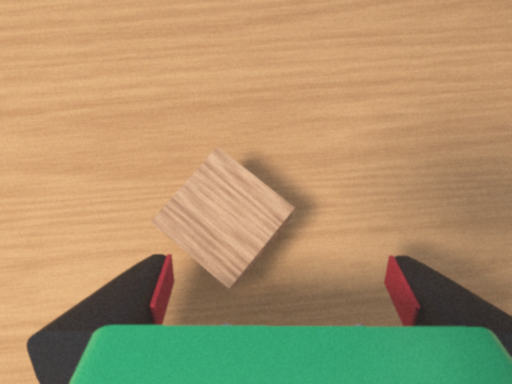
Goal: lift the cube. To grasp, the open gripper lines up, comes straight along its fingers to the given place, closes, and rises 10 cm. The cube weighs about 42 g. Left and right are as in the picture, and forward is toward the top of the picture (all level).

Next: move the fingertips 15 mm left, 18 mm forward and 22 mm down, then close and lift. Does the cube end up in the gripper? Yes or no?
Yes
